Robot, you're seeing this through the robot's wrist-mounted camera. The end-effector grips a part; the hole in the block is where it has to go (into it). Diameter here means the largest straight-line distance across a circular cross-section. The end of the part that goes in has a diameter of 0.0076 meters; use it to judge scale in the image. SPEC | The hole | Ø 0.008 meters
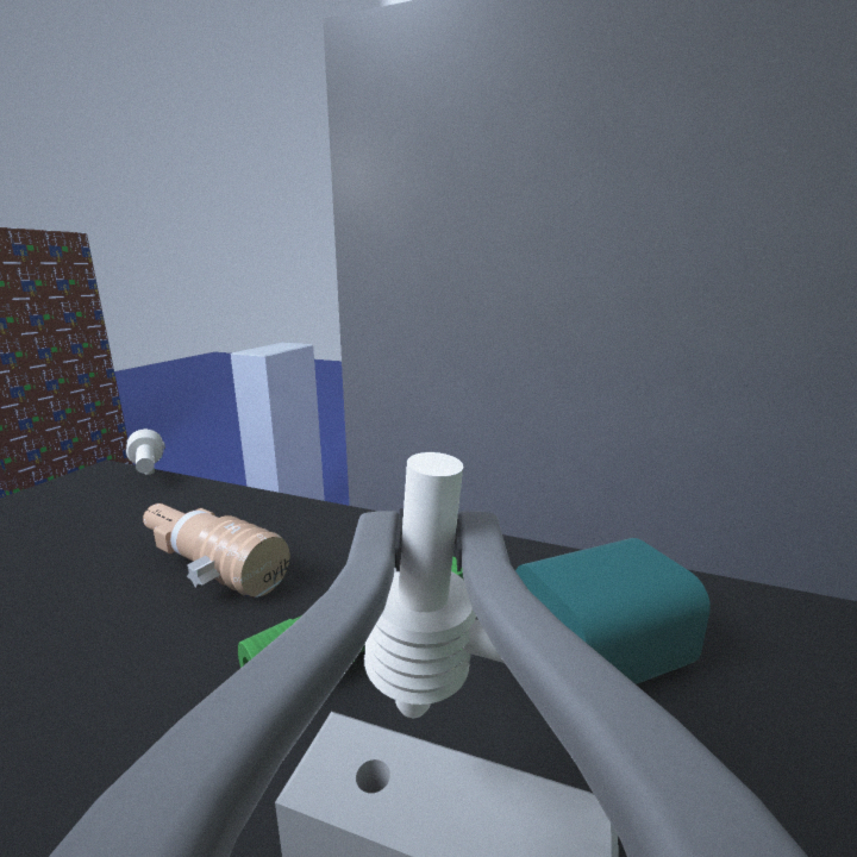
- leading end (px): (412, 705)
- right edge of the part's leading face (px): (426, 705)
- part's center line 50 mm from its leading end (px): (431, 502)
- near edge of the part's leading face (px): (413, 718)
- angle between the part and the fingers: 87 degrees
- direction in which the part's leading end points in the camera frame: [-0.08, 0.93, 0.35]
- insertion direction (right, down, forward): [0.00, 0.95, 0.31]
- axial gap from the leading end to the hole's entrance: 21.8 mm
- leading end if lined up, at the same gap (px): (369, 702)
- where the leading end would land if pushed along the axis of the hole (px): (413, 779)
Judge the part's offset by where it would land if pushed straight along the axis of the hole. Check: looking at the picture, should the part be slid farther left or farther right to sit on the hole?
Farther left
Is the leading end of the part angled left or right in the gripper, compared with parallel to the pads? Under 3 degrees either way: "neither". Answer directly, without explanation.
left
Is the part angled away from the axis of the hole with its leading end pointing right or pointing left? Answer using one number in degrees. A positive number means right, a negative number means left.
-4
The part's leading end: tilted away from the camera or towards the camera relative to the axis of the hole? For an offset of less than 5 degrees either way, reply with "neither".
neither
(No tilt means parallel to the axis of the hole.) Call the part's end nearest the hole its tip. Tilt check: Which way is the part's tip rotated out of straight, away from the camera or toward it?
The tip is rotated 3° away from the camera.
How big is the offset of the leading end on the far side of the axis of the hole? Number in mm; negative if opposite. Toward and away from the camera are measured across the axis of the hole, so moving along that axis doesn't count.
-1.7
